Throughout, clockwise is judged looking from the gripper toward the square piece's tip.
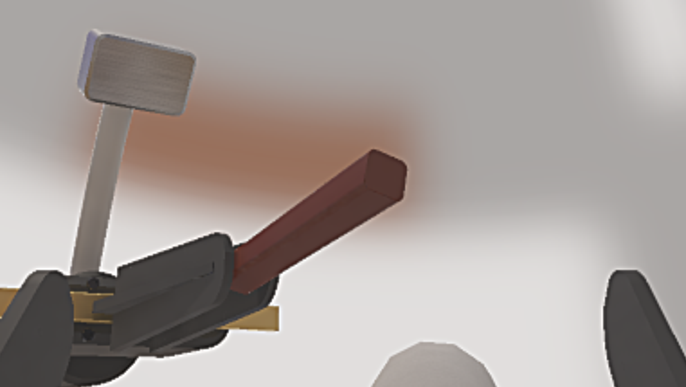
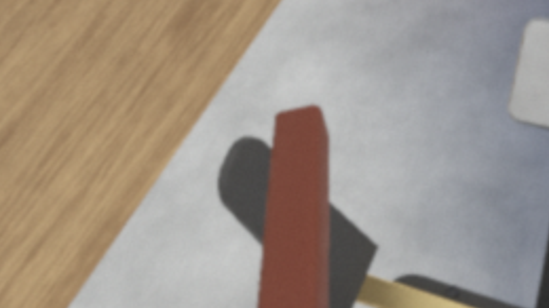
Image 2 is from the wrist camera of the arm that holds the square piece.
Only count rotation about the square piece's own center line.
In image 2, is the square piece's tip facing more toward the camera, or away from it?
away
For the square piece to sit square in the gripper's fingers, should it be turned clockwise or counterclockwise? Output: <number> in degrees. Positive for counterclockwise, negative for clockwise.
-14
